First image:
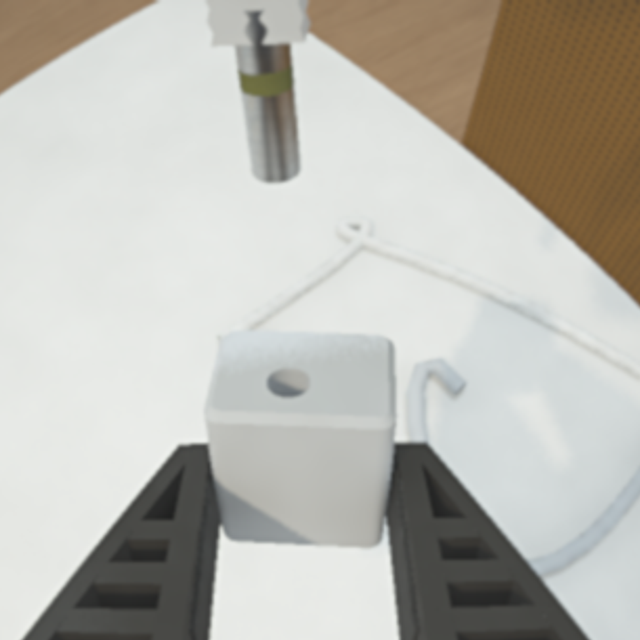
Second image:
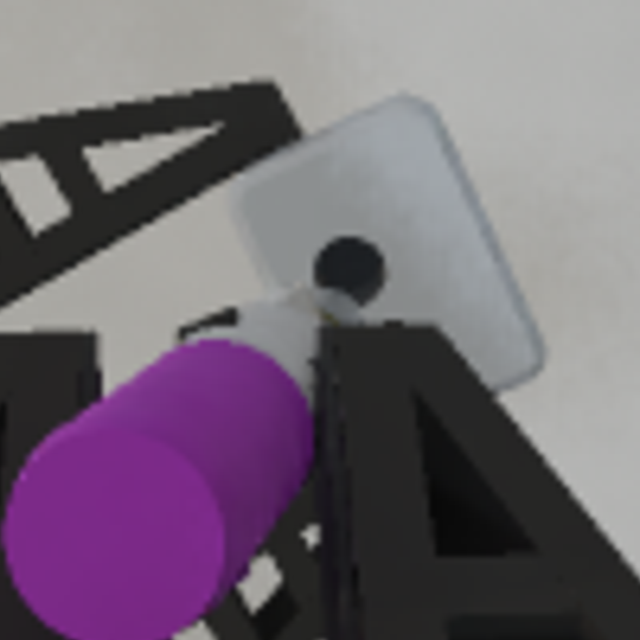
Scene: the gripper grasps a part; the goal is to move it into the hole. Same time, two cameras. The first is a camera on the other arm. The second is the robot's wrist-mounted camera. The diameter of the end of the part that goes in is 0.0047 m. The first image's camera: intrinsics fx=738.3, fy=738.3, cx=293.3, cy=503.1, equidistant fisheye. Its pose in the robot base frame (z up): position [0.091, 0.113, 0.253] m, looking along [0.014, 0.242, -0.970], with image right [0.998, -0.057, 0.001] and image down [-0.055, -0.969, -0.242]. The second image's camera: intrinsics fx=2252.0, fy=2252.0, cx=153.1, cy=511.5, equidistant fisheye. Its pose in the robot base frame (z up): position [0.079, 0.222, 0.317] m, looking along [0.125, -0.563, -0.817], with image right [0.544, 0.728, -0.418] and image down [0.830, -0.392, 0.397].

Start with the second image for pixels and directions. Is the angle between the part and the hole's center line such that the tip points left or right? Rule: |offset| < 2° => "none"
Right
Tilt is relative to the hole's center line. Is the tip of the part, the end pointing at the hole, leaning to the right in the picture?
Yes
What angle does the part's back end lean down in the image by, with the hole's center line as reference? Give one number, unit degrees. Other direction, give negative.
0
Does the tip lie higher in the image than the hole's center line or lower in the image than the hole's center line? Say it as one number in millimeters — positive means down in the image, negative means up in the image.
0.6
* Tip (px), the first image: (276, 171)
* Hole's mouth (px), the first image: (288, 382)
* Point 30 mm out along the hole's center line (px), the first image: (279, 148)
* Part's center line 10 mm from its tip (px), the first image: (266, 75)
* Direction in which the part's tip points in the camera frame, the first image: [0.08, 0.53, 0.84]
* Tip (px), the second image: (325, 326)
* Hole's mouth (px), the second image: (349, 272)
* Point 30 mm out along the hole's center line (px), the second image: (352, 321)
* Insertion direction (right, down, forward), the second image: [0.08, -0.20, 0.98]
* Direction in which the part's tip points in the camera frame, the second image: [0.20, -0.21, 0.96]
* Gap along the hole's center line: 28.4 mm
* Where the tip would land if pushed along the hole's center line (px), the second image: (327, 280)
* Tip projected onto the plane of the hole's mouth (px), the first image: (285, 392)
